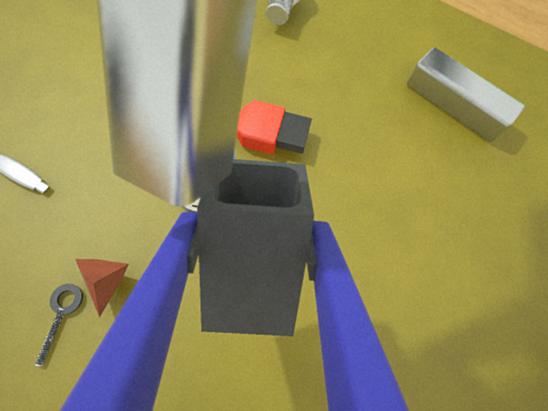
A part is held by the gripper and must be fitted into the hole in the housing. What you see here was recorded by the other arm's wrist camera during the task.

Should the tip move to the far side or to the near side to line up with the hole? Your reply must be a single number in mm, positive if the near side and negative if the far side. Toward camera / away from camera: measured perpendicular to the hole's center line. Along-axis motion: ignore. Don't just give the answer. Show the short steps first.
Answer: Tip at (175, 172), hole at (258, 183)
Gap along the axis ≈ 9.7 mm
Pushed straight in, it lands at (177, 205)
Its miss has a component of 22.7 px to the near side
Scale that way ≈ 1.81 px/mm
Offset = 22.7 / 1.81 = 12.5 mm
So: -12.5

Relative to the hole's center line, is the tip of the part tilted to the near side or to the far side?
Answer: far side

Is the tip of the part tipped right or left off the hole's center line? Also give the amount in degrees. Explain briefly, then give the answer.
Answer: Tip at (175, 172)
30 mm back along its center line: (179, 47)
If it were straight, that would be at (166, 41)
The difference has a component of 15.4 px right
At about 5.13 px/mm, that's 15.4 / 5.13 = 3.0 mm
Its rear end leans asin(3.0 / 30) = 6° that way, so its tip points left
So: left, 6 degrees

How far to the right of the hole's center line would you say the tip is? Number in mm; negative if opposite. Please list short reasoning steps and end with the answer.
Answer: Tip at (175, 172), hole at (258, 183)
Gap along the axis ≈ 9.7 mm
Pushed straight in, it lands at (177, 205)
Its miss has a component of 80.2 px left
Scale that way ≈ 3.58 px/mm
Offset = 80.2 / 3.58 = 22.4 mm
So: -22.4

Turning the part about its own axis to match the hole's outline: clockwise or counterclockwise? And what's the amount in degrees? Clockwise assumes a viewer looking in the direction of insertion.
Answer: counterclockwise, 27 degrees

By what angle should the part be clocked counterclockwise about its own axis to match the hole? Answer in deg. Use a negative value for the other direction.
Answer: 27

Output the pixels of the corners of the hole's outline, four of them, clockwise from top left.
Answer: (221, 161), (297, 167), (303, 208), (209, 202)

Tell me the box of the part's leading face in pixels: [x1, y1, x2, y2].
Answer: [111, 142, 232, 210]

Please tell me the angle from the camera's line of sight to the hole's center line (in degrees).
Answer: 61 degrees

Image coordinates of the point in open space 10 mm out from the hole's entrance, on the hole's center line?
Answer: (260, 152)
